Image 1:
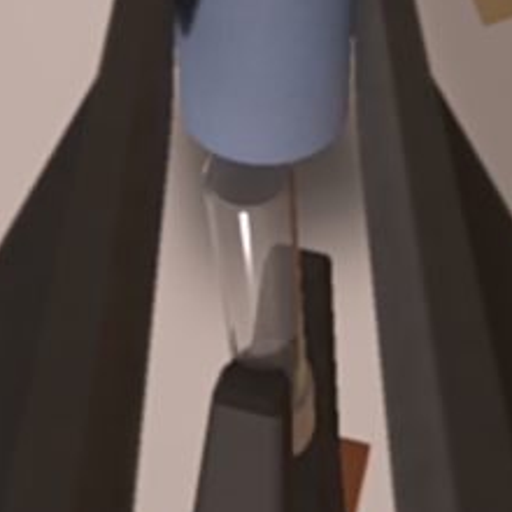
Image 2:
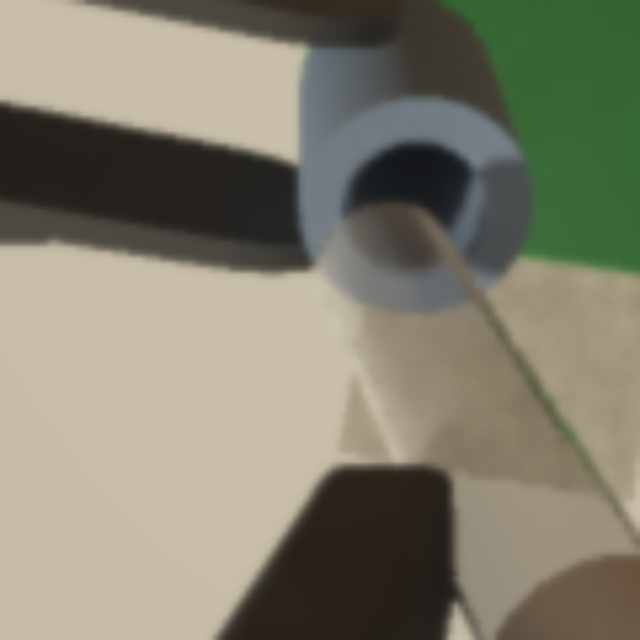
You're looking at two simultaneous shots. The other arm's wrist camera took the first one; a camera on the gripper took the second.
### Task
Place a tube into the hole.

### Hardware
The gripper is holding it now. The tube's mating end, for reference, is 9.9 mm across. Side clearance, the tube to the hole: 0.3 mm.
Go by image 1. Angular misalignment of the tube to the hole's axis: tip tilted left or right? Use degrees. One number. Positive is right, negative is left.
-3
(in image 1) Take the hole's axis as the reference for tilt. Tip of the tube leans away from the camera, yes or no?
No
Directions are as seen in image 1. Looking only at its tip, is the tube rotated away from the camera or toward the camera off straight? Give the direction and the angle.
Toward the camera, 9°
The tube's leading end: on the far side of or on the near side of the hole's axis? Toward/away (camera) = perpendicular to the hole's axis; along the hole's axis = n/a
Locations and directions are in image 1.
Near side
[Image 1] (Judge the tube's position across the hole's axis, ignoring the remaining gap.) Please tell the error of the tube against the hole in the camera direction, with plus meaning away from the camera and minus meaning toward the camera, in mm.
-3 mm
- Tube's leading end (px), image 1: (248, 170)
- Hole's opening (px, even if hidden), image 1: (264, 101)
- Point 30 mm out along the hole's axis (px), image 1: (264, 282)
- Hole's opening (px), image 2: (417, 208)
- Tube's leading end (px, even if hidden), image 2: (382, 262)
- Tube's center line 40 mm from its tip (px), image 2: (535, 544)
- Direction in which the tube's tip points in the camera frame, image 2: [-0.33, -0.25, 0.91]
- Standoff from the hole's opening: 7 mm
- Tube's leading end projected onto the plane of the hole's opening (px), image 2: (377, 223)
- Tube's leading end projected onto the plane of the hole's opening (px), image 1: (247, 119)
